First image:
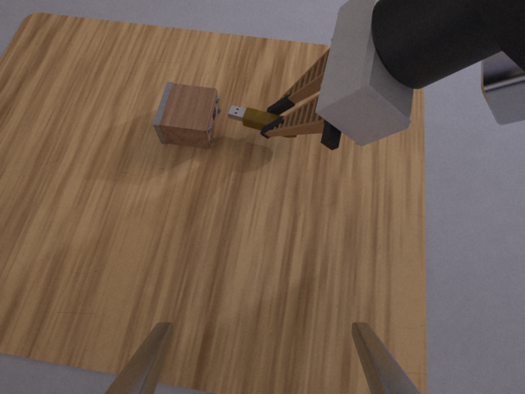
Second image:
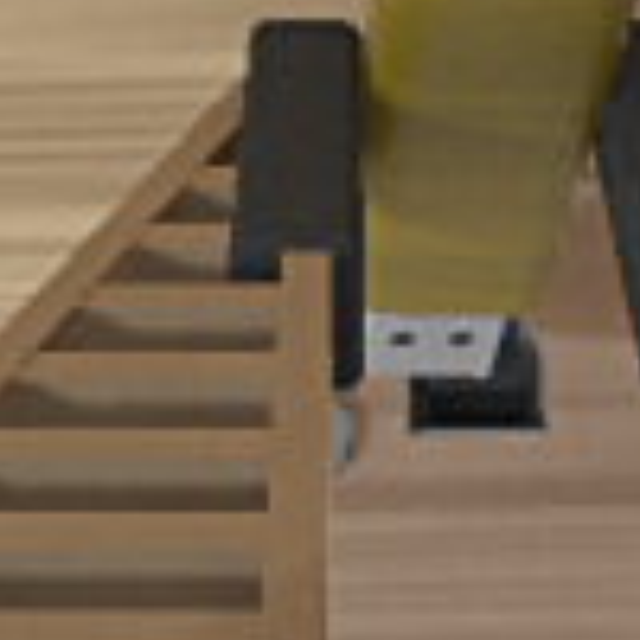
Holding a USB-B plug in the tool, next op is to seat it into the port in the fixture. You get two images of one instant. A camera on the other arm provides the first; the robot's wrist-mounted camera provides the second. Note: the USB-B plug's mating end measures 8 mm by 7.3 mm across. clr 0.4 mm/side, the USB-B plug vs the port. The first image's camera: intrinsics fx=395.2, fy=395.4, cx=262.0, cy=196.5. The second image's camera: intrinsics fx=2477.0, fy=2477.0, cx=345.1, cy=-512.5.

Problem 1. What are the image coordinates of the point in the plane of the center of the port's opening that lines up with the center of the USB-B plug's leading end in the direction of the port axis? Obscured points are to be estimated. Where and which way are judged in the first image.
(215, 110)
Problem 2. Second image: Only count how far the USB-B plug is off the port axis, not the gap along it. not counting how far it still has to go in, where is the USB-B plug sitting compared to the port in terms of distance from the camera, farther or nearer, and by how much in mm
nearer, 1 mm
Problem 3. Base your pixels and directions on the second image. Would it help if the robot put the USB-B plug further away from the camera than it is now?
Yes
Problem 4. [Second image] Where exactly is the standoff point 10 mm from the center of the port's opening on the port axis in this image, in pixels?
(468, 308)
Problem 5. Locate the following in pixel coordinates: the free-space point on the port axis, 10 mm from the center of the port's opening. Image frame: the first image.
(227, 116)
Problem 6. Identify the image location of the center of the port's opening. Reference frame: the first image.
(214, 114)
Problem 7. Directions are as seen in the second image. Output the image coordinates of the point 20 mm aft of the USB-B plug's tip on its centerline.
(455, 174)
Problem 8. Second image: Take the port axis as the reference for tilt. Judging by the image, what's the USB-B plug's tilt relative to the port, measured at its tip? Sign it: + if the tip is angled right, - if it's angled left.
-8.8°
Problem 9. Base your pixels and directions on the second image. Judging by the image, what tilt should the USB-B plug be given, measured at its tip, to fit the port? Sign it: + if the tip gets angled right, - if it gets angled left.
8.8°
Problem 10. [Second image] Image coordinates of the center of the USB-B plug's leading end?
(421, 318)
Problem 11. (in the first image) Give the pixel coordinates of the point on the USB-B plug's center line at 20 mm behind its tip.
(255, 119)
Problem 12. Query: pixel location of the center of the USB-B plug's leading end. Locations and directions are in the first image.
(229, 112)
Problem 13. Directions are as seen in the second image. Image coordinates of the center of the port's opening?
(474, 368)
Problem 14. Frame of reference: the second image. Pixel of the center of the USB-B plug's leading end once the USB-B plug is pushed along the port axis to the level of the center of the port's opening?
(431, 386)
